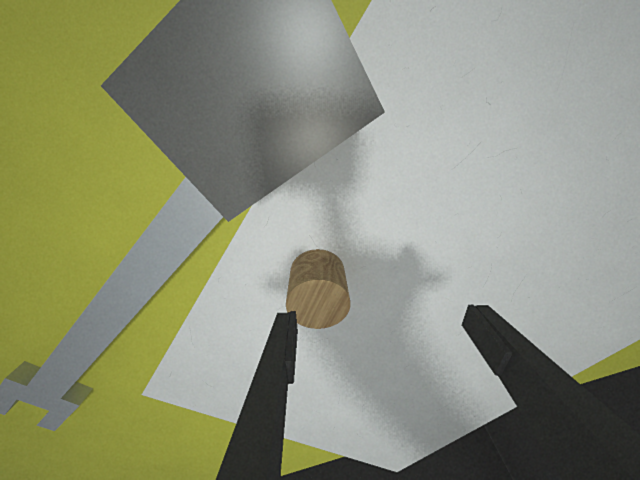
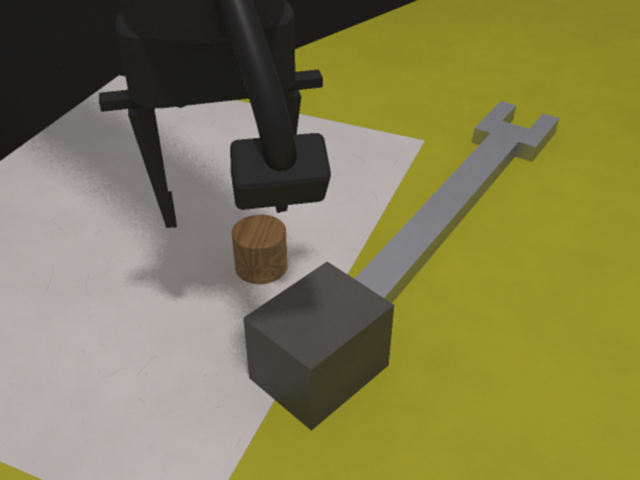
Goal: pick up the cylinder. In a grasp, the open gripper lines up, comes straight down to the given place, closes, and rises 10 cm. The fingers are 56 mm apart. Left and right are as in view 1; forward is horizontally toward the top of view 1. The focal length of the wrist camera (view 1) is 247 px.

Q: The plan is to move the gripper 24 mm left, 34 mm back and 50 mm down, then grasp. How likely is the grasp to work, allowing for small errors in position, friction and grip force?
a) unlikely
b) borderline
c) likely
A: c
